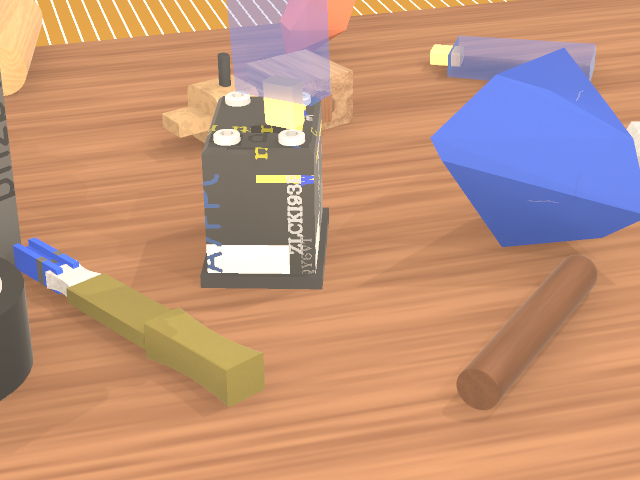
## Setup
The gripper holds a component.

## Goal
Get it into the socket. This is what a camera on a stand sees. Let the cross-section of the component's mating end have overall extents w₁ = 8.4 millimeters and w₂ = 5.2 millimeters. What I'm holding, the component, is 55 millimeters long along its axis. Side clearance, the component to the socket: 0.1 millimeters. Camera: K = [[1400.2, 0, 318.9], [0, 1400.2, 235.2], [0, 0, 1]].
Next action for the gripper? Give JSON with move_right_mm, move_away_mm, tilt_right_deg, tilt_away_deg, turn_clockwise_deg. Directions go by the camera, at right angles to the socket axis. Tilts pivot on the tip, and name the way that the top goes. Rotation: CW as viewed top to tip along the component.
{"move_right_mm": -4.1, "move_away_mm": 15.0, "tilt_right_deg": 2, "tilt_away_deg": 0, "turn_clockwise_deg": -30}
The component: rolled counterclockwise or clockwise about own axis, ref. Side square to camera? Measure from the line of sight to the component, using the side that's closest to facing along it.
clockwise
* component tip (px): [284, 123]
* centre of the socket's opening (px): [267, 128]
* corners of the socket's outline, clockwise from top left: [250, 124], [286, 124], [284, 132], [248, 132]
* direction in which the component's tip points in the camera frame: [0.05, 0.90, 0.44]
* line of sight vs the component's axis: 68.8°
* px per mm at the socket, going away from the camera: 1.5
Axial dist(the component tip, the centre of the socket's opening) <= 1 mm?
no
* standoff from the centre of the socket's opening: 7.1 mm
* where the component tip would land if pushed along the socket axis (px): [285, 151]
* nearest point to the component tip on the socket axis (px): [266, 100]
